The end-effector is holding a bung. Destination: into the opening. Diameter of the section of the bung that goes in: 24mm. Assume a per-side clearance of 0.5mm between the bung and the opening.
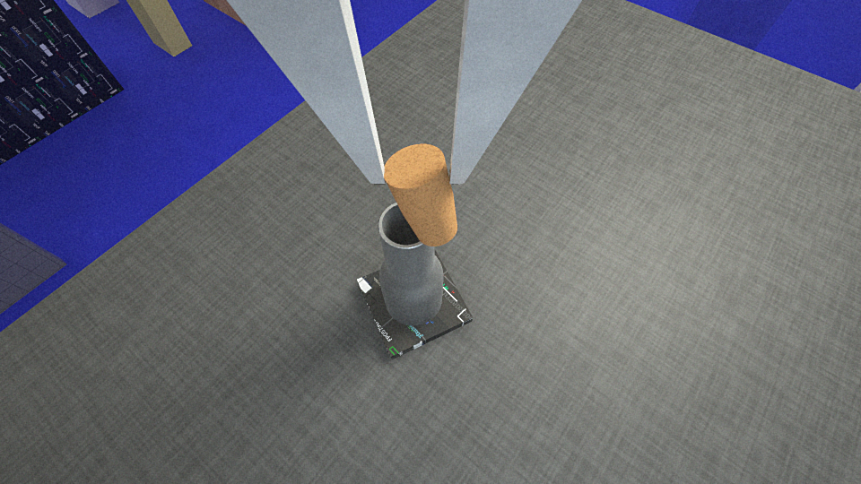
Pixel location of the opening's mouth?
(406, 223)

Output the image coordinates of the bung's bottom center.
(437, 229)

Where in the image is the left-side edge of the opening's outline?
(381, 224)

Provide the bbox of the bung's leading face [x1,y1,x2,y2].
[417, 214, 457, 246]

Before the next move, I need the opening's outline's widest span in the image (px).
49 px

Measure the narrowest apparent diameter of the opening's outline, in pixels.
42 px

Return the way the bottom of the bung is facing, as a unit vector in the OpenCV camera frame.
[0.24, 0.60, 0.76]

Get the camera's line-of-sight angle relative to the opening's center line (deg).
32°

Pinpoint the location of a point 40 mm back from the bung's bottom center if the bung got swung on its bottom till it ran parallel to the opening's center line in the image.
(438, 177)

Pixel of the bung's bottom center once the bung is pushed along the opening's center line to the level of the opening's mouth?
(436, 240)

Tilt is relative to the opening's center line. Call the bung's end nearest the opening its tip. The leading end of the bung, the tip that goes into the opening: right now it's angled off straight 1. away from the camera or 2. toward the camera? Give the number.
2

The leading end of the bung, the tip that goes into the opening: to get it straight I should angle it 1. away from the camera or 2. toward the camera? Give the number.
1

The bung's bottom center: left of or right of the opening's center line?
Right

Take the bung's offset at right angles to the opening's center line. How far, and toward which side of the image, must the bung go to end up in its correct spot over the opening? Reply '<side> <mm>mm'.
left 14.9mm

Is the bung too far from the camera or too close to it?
Too close to the camera, by 10.4 mm.

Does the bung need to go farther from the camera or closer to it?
Farther from the camera, by 10.4 mm.

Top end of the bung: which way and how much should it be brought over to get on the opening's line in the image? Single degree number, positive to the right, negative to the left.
14°

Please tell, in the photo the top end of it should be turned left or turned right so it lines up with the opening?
right

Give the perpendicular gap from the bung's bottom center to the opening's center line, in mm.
18.2 mm
